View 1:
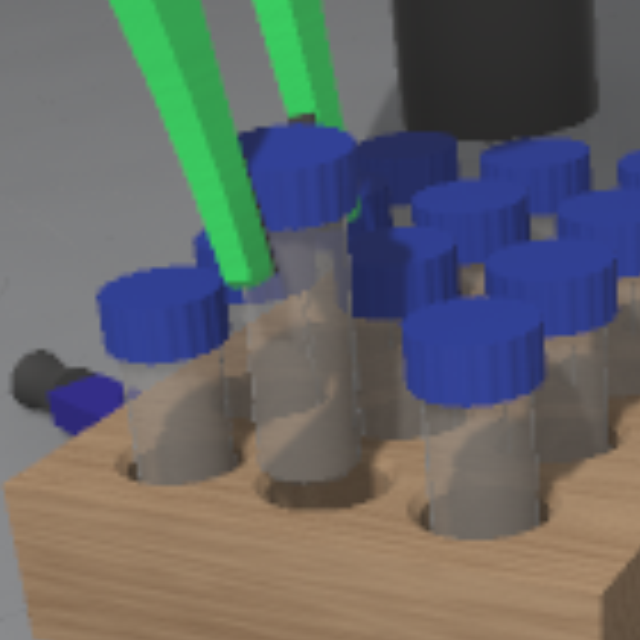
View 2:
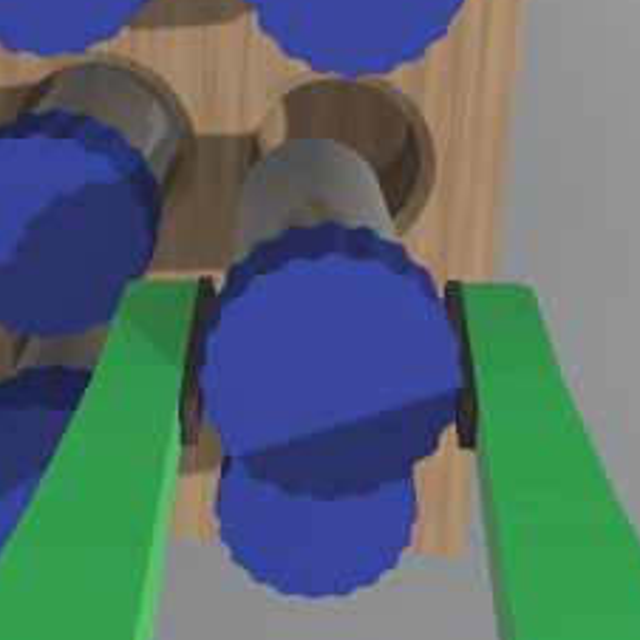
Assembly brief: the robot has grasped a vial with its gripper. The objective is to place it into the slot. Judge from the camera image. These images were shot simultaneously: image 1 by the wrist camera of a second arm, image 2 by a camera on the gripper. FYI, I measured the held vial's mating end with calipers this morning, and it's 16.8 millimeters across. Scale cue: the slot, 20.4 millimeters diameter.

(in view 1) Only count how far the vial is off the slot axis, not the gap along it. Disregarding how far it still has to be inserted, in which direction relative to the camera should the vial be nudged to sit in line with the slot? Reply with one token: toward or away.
toward

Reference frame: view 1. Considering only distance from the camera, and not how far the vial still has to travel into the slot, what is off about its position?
It is too far from the camera

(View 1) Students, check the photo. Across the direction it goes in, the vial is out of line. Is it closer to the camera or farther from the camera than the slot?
Farther

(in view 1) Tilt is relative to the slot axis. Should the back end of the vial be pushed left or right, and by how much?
Left, 2°

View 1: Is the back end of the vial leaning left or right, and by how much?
Right, 2°

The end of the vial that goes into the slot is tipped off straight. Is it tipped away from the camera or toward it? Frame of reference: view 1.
away

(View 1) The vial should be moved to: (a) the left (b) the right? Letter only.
b
